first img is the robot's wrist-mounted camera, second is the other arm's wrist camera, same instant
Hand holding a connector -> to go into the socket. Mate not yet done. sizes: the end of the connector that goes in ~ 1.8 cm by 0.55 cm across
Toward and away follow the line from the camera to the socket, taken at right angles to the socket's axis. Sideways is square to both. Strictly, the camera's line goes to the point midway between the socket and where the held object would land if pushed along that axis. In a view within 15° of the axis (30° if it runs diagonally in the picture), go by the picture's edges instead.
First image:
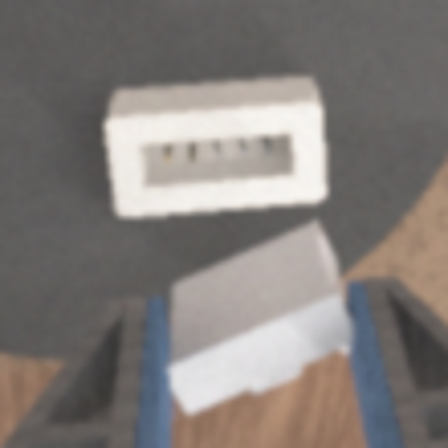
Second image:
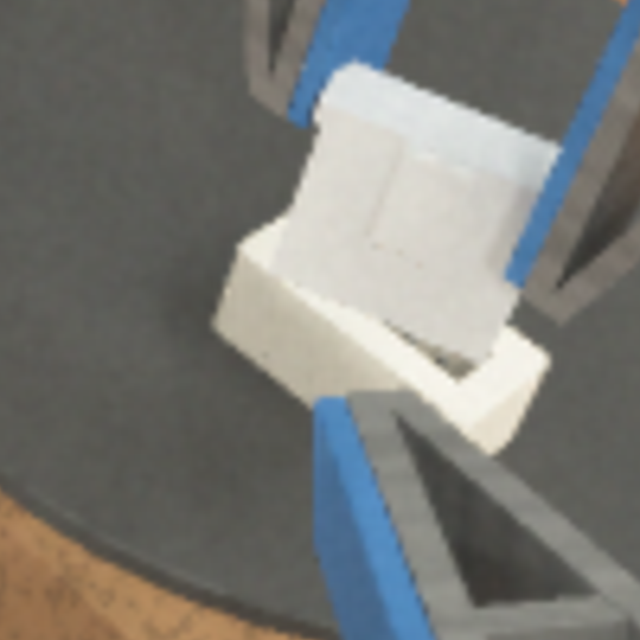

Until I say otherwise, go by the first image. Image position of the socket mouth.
[218, 160]

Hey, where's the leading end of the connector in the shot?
[254, 271]

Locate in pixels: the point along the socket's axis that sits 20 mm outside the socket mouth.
[219, 236]

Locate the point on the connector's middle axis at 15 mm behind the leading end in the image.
[260, 340]

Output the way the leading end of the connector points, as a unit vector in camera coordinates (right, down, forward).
[-0.09, -0.40, 0.91]

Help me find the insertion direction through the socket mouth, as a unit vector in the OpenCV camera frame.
[-0.09, -0.40, 0.91]

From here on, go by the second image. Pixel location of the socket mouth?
[393, 303]

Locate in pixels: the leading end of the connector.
[384, 300]

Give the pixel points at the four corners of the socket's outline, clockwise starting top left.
[291, 253], [331, 227], [497, 353], [458, 383]

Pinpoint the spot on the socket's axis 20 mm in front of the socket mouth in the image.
[468, 125]

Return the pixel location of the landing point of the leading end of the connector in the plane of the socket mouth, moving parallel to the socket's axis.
[351, 380]

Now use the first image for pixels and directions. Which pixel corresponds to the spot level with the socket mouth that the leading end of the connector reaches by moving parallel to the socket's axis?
[251, 234]

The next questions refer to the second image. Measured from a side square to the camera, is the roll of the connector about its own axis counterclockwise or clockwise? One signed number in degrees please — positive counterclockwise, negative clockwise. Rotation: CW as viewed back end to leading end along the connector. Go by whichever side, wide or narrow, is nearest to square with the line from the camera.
-1

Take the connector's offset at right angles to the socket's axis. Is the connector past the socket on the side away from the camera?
No

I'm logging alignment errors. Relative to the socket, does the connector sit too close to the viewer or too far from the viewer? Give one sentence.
It sits too close to the viewer.

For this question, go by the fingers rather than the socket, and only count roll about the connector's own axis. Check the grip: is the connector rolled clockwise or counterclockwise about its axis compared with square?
counterclockwise

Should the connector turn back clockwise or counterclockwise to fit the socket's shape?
clockwise

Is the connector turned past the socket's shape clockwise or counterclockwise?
counterclockwise
